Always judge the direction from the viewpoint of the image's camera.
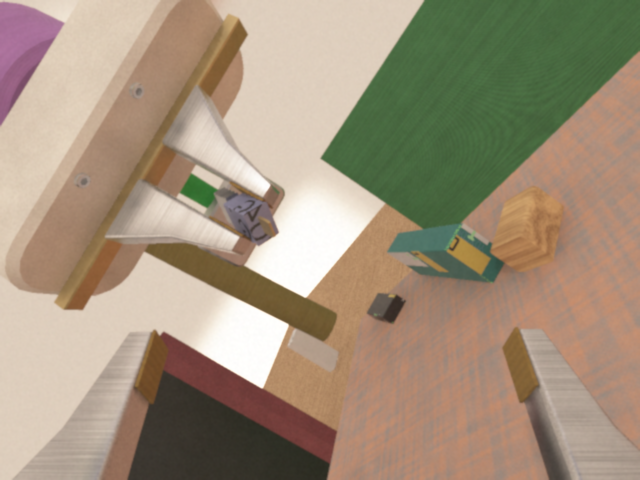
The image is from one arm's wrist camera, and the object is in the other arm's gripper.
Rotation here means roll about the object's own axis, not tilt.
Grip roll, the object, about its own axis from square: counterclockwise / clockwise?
clockwise

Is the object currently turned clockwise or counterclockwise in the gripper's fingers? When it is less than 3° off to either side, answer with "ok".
clockwise
